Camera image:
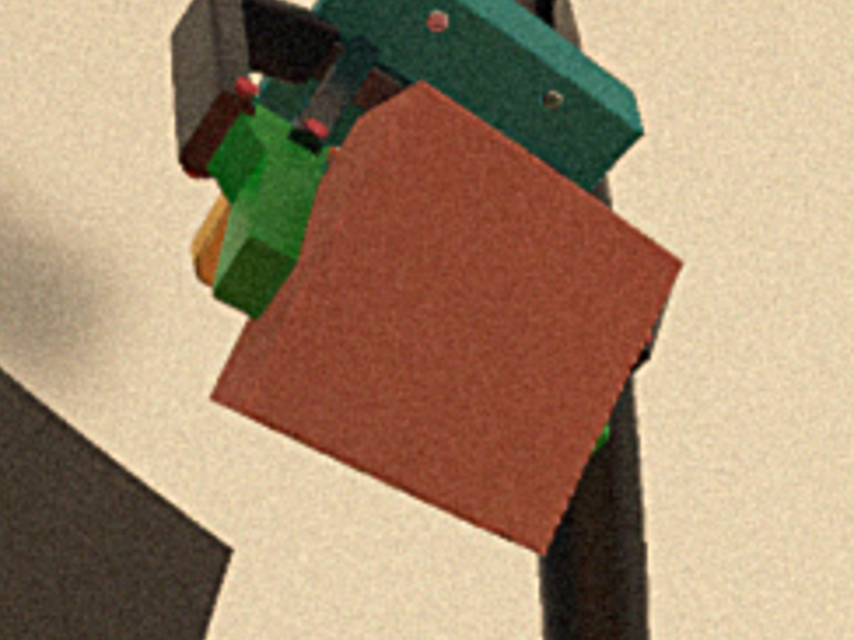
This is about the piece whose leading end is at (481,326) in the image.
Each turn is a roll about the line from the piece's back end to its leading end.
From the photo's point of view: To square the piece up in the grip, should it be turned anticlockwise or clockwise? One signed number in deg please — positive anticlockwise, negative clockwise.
0
